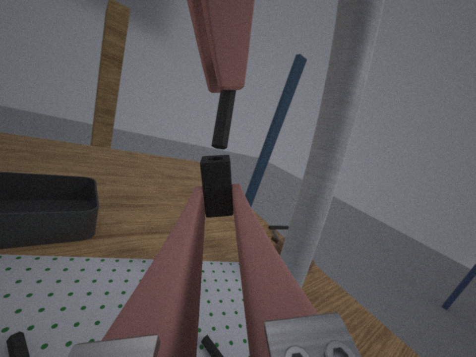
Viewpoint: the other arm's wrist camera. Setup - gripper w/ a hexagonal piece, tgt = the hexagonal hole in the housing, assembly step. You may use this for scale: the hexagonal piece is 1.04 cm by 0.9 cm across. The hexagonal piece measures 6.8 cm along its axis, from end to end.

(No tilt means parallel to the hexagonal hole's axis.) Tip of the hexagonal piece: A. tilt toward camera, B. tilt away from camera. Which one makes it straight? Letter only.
B
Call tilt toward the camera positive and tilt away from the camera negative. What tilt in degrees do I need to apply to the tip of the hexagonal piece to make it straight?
-26°
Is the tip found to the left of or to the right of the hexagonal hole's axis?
Right
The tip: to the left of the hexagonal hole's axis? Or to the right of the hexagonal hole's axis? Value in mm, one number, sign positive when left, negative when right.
-3
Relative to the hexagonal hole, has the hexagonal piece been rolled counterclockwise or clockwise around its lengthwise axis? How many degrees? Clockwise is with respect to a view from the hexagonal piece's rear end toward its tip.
Can't tell exactly from this view: probably between 11 degrees counterclockwise and 40 degrees counterclockwise. A closer look or another angle would help.
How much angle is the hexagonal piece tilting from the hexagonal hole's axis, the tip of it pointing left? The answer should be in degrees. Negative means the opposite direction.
13
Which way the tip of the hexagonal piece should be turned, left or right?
It should be turned to the right.
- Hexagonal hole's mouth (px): (215, 158)
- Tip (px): (219, 147)
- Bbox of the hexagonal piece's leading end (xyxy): [211, 144, 226, 149]
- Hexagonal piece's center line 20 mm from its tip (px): (223, 117)
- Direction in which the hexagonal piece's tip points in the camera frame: [-0.14, 0.98, -0.13]
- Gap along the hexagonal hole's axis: 7 mm
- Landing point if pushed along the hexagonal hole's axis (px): (220, 158)
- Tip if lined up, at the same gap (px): (214, 147)
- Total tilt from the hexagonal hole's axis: 29 degrees
